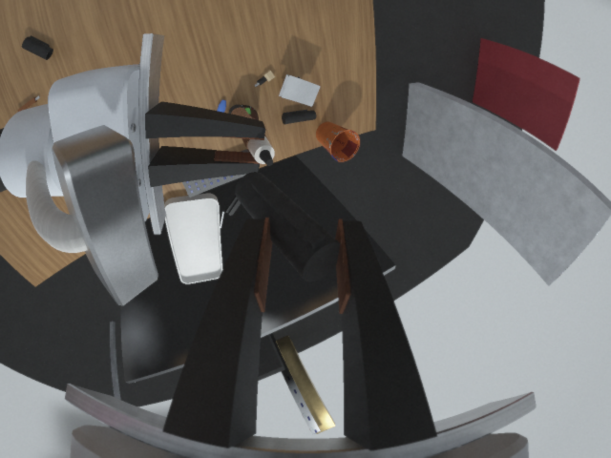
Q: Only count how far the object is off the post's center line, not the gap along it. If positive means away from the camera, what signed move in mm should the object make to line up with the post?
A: +6.8 mm
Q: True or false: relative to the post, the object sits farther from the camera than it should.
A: False
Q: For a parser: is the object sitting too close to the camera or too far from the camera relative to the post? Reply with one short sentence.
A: It is too close to the camera.
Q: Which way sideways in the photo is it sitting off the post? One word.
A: left
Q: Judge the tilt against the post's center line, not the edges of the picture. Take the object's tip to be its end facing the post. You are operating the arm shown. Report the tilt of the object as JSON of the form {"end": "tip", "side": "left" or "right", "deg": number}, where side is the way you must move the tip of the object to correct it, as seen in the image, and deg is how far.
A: {"end": "tip", "side": "right", "deg": 12}
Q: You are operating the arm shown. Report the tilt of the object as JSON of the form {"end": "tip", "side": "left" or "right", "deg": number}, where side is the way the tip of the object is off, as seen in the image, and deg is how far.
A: {"end": "tip", "side": "left", "deg": 12}
